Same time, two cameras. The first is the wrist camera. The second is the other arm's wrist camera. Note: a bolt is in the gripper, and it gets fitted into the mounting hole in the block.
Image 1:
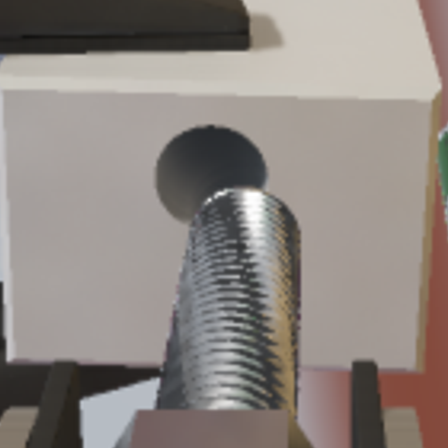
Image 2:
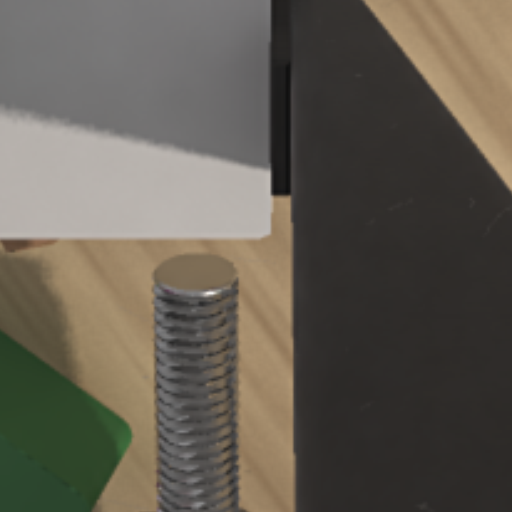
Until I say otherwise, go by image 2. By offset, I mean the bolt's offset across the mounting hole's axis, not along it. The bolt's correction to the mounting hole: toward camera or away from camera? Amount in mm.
Toward camera, 4 mm.

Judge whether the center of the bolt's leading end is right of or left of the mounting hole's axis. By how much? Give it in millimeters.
right, 1 mm

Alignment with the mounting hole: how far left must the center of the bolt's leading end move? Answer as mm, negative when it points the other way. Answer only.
1
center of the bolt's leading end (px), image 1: [244, 236]
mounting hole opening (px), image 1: [211, 179]
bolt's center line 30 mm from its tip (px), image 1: [230, 376]
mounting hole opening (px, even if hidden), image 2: [183, 154]
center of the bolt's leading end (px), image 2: [195, 271]
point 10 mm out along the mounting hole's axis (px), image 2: [184, 225]
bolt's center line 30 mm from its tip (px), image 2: [197, 465]
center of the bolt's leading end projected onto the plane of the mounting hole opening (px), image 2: [193, 141]
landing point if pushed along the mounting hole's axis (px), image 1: [250, 171]
